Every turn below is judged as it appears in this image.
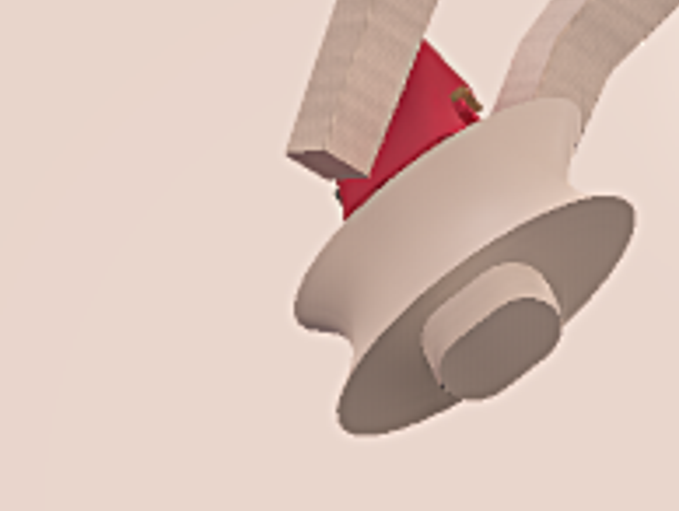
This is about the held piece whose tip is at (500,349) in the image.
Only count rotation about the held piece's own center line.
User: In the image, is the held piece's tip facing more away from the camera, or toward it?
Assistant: toward
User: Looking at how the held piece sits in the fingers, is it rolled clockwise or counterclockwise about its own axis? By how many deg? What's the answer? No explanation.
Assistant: clockwise, 13°
